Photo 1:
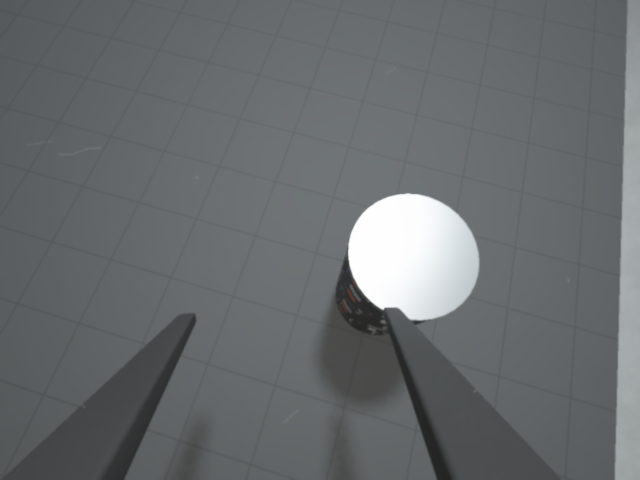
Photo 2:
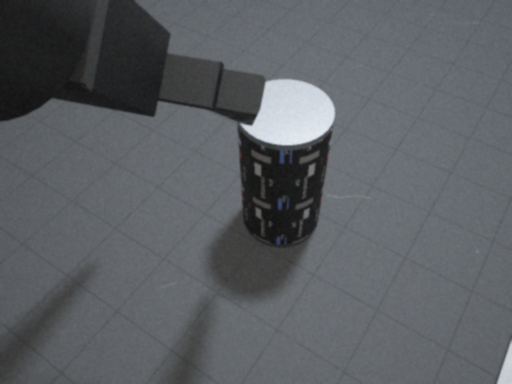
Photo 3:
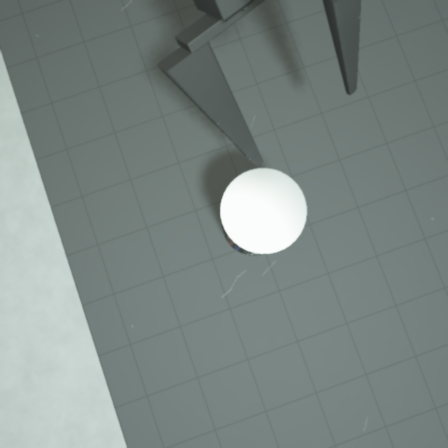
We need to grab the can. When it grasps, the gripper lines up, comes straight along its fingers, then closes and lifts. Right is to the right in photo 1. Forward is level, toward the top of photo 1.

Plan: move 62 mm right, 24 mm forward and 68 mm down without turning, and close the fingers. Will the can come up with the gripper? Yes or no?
Yes

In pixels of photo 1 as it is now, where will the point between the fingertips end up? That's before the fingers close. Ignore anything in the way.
(393, 289)

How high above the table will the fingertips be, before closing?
66 mm

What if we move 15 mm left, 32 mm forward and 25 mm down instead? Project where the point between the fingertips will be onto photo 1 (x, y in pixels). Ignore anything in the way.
(266, 258)

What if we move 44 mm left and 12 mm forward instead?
(194, 286)
